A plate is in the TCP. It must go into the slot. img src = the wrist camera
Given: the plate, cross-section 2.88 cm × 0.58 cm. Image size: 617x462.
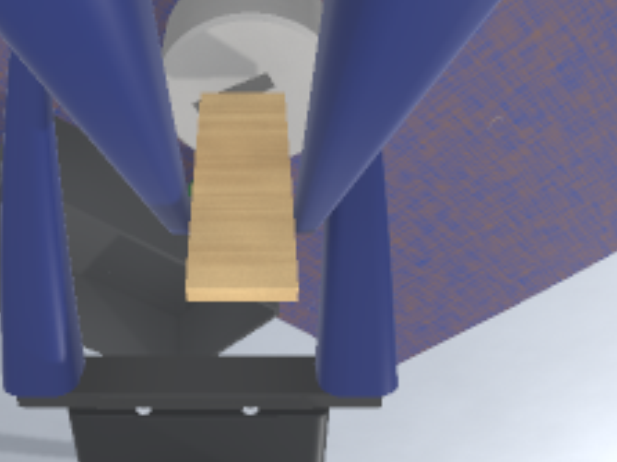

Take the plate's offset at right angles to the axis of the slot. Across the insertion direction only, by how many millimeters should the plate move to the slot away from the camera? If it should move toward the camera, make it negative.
+3.4 mm

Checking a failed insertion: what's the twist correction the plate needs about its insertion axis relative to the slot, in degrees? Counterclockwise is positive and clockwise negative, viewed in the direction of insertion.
27°

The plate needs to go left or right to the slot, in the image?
Left

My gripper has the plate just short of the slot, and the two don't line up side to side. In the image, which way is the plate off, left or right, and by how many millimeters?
Right, 3.5 mm

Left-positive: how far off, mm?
-3.5 mm
